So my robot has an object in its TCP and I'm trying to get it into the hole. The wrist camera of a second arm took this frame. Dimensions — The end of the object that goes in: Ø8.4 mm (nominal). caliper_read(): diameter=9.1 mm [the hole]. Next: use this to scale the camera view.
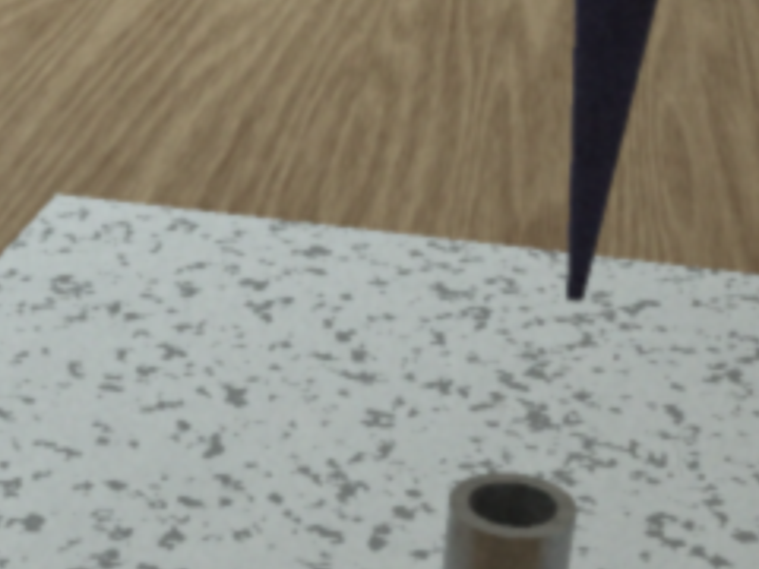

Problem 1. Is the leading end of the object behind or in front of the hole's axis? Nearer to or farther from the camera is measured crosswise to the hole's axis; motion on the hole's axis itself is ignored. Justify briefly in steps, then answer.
Bottom at [575, 297], hole at [512, 504]
Gap along the axis ≈ 20.2 mm
Pushed straight in, it lands at [550, 479]
Its miss has a component of 29.5 px away from the viewer
Scale that way ≈ 4.85 px/mm
Offset = 29.5 / 4.85 = 6.1 mm
Answer: behind
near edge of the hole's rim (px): [509, 527]
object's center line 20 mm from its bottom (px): [602, 93]
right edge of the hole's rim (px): [558, 509]
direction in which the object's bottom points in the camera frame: [-0.05, 0.84, 0.53]
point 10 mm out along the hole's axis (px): [523, 415]
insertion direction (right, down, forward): [-0.05, 0.84, 0.53]
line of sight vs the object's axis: 67°
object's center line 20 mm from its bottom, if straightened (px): [602, 93]
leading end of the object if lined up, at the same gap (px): [535, 319]
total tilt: 0°
